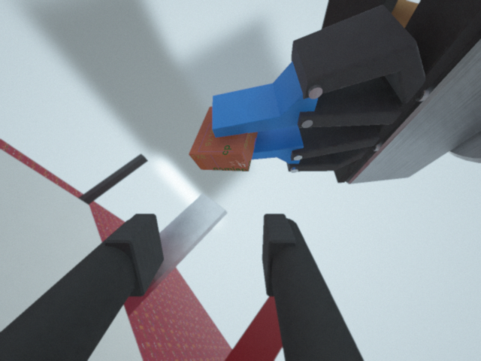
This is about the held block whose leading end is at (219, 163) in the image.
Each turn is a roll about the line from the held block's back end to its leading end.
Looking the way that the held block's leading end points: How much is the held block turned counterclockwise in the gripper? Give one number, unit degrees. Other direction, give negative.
-9

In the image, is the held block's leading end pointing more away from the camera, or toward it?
Toward
